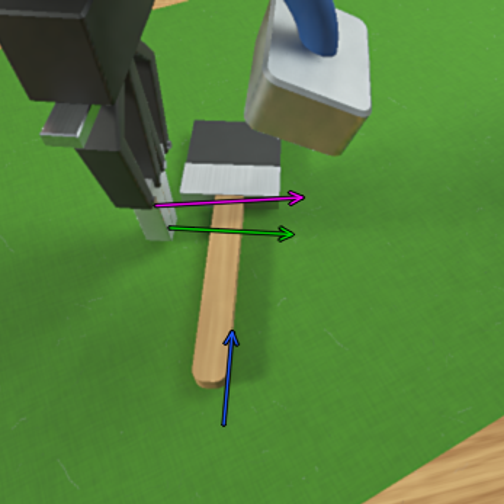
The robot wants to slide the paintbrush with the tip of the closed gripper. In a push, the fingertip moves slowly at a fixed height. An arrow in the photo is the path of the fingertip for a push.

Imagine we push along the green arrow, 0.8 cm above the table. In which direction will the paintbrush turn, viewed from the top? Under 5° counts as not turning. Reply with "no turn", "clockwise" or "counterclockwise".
counterclockwise

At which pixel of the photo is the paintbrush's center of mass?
[230, 200]

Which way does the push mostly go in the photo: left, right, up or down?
right

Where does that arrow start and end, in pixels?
From [169, 227] to [292, 234]
